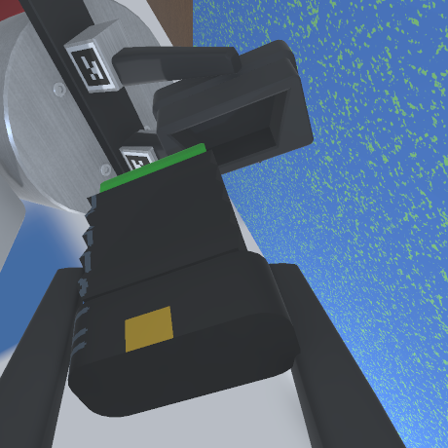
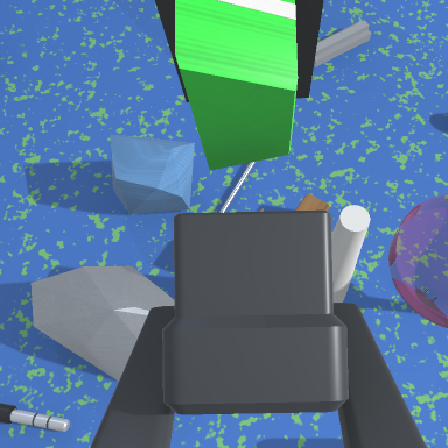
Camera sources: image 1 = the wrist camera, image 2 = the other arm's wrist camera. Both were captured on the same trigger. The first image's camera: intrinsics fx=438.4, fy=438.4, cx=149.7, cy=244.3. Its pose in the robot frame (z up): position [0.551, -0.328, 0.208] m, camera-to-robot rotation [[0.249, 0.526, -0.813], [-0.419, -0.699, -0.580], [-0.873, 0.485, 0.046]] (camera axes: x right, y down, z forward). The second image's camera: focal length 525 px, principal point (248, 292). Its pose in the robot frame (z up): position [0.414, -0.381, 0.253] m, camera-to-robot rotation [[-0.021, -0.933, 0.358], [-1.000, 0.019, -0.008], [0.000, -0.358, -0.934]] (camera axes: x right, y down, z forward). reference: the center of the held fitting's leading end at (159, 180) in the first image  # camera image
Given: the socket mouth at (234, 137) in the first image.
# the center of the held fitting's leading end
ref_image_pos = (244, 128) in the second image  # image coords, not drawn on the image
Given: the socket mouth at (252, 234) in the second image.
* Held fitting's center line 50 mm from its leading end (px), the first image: (178, 337)
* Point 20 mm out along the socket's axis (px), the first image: (244, 179)
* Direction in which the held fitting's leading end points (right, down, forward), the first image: [-0.05, -0.62, 0.78]
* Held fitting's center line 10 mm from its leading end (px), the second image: (242, 49)
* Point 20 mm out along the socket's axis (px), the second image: (249, 107)
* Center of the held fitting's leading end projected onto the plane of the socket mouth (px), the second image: (246, 207)
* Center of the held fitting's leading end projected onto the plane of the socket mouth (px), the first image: (160, 162)
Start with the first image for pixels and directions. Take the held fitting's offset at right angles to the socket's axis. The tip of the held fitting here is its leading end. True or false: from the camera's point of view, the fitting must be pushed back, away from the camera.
False
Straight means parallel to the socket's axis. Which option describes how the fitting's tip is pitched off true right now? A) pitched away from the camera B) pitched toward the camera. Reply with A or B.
A
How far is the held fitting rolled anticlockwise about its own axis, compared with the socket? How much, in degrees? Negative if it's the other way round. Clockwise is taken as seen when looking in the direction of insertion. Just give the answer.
-1
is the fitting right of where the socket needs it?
no
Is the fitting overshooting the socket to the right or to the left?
left
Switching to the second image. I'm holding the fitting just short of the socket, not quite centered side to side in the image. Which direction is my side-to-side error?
Leftward.
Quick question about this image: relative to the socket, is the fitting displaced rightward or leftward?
It's displaced leftward.
